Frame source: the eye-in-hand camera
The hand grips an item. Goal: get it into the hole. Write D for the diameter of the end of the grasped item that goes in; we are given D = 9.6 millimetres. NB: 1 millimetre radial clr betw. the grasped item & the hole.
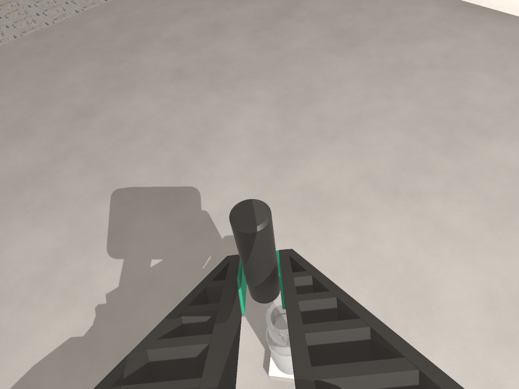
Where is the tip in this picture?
(268, 306)
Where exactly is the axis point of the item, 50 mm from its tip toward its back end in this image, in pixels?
(256, 246)
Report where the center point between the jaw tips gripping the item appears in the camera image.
(261, 267)
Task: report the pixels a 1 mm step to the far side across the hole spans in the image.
2.2
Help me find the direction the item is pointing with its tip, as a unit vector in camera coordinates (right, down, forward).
[0.09, 0.65, 0.75]
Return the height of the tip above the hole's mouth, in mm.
10.4 mm
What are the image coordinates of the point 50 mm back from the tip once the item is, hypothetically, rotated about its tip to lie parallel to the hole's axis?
(253, 253)
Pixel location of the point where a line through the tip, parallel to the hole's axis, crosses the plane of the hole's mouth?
(270, 314)
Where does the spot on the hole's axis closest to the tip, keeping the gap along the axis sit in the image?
(281, 309)
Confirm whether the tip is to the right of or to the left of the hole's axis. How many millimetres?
left, 5.4 mm
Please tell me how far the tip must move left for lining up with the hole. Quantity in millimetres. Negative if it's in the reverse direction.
-5.4
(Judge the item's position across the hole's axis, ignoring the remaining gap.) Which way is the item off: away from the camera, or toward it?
away
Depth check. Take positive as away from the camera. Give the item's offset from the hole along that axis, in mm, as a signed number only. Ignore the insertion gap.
+2.5
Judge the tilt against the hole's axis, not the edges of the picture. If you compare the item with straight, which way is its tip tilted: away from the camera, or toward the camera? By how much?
Toward the camera, 2 degrees
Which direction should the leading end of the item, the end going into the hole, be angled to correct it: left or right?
right
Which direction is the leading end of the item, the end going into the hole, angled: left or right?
left
